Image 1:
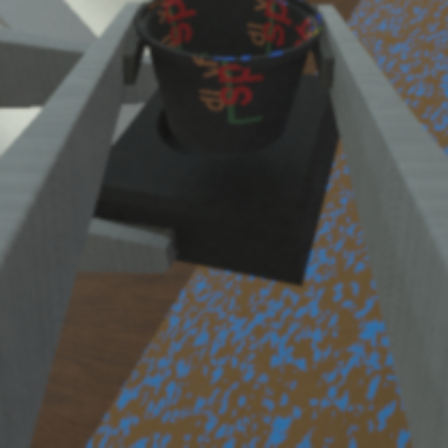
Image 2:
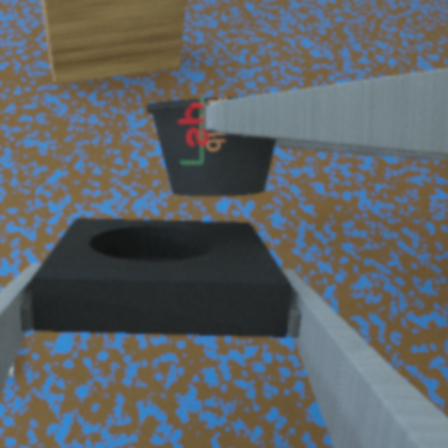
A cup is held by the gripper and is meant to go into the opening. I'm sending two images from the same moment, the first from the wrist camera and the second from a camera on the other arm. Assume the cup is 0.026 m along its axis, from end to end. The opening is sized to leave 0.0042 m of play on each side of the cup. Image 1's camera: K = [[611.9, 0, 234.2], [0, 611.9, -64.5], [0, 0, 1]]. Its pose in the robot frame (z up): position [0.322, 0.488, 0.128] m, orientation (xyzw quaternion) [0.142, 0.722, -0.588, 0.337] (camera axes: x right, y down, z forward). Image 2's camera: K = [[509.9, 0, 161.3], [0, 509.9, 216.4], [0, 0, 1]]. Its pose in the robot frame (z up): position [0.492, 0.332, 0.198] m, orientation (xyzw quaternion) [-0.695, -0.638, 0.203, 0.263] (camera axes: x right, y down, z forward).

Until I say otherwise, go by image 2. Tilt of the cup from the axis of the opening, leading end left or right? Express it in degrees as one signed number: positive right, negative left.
3
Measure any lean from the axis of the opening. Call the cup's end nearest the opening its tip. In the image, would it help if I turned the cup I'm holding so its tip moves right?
No
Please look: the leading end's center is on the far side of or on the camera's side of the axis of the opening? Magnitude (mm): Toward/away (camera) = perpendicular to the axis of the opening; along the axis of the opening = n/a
10.0 mm to the far side
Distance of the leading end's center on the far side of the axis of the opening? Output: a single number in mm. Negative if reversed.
10.0
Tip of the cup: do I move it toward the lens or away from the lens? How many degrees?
Away from the lens, 5°
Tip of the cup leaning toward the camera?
Yes
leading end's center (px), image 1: x=227, y=118
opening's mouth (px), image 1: x=222, y=116
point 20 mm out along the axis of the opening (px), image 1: x=215, y=50
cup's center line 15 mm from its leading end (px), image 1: x=228, y=60
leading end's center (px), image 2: x=218, y=191
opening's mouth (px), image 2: x=151, y=241
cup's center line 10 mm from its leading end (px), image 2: x=217, y=157
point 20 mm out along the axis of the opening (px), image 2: x=153, y=172
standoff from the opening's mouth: 13.4 mm
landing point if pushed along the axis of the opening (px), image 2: x=215, y=234
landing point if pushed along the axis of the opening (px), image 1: x=232, y=167
